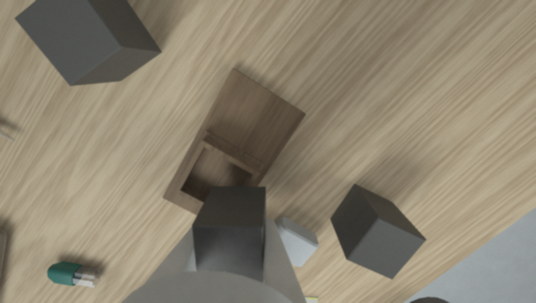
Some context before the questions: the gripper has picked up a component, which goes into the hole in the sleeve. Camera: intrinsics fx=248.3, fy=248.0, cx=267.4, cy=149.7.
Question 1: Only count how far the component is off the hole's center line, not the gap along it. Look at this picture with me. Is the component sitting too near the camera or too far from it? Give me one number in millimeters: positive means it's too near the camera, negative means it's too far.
-12.6 mm
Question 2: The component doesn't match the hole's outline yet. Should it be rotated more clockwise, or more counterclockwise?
It should be rotated more clockwise.
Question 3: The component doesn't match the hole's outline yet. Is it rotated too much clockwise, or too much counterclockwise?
It's rotated too much counterclockwise.
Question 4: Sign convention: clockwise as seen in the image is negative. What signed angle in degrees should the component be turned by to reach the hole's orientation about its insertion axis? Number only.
-32
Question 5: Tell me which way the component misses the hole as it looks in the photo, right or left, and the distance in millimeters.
Right, 19.3 millimeters
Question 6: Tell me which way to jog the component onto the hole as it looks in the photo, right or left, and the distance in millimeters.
Left, 19.3 millimeters
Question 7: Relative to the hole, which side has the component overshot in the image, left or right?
Right
